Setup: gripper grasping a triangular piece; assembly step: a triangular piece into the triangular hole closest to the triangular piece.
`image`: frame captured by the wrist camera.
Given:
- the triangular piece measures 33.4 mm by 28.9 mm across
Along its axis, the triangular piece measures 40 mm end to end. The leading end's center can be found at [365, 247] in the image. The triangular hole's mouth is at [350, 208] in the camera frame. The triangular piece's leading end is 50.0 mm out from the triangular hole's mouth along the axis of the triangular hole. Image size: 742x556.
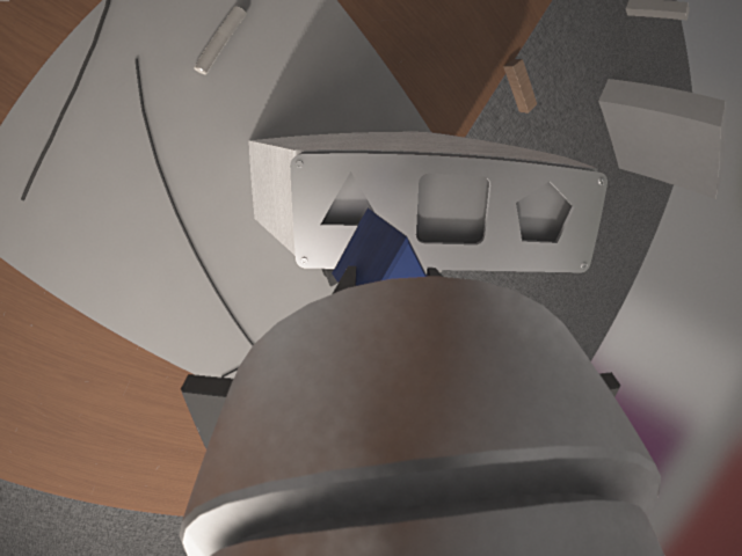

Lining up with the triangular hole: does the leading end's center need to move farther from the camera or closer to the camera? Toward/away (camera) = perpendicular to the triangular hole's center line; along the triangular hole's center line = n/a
Closer
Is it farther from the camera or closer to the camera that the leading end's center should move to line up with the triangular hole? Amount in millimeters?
3.7 mm closer
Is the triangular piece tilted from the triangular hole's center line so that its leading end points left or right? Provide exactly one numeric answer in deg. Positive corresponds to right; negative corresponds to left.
-22
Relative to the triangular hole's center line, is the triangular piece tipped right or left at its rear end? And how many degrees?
22° right
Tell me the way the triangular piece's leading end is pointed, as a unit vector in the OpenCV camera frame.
[-0.37, -0.42, 0.83]
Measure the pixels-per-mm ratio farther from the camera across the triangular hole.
1.7
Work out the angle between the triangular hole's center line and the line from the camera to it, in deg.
16
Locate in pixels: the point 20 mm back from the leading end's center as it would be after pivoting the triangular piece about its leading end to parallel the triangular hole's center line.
[365, 266]
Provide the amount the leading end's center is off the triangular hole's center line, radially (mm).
10.6
